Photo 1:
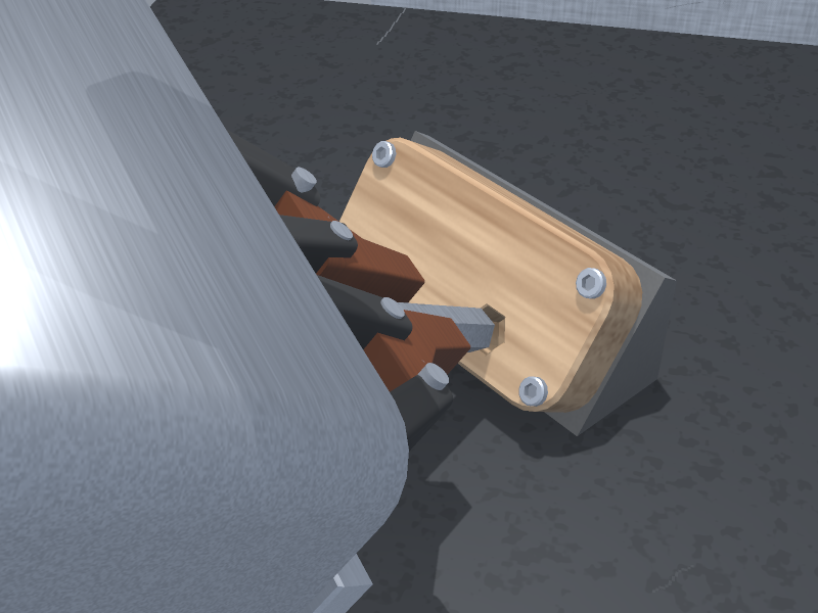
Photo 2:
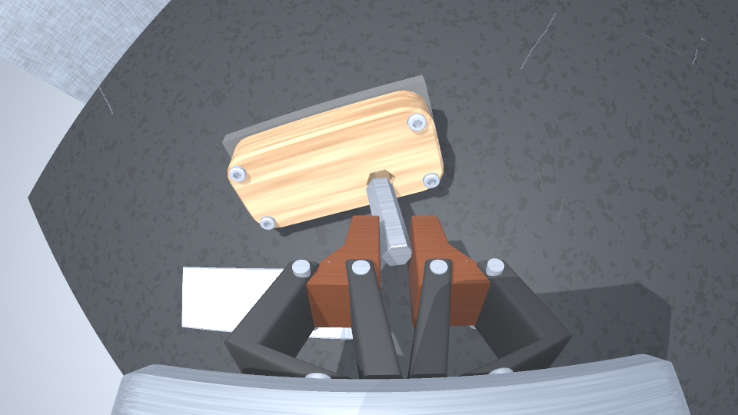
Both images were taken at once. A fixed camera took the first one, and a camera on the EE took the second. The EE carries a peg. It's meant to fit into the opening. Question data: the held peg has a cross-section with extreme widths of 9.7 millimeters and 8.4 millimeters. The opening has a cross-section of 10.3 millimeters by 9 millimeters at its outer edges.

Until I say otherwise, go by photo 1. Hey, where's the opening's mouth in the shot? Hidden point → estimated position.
(485, 330)
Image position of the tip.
(475, 330)
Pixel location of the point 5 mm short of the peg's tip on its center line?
(463, 330)
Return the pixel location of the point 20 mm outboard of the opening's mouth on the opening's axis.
(427, 322)
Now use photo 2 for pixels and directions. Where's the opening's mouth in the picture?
(381, 181)
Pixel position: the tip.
(379, 187)
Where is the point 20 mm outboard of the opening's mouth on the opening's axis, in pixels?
(386, 221)
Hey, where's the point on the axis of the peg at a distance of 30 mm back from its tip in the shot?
(396, 249)
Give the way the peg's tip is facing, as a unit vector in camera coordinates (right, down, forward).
[-0.15, -0.65, 0.75]
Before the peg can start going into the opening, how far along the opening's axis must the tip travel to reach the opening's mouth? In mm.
1.7 mm
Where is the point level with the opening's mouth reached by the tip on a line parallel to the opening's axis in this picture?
(379, 184)
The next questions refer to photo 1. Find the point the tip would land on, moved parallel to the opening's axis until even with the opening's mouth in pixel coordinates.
(480, 331)
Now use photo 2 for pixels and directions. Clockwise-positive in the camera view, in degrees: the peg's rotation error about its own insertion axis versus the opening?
16°
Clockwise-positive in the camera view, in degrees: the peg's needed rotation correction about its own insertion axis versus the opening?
-16°
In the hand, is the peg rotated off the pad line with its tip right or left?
left
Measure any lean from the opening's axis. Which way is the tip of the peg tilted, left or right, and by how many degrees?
Left, 5 degrees
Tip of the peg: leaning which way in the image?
Left
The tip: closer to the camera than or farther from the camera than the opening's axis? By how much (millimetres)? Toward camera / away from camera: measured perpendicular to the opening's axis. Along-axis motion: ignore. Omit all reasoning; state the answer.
farther, 1.0 mm
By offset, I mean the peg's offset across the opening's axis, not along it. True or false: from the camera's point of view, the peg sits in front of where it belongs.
False
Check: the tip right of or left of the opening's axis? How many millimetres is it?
left, 0.9 mm
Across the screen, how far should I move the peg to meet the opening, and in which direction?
0.9 mm to the right
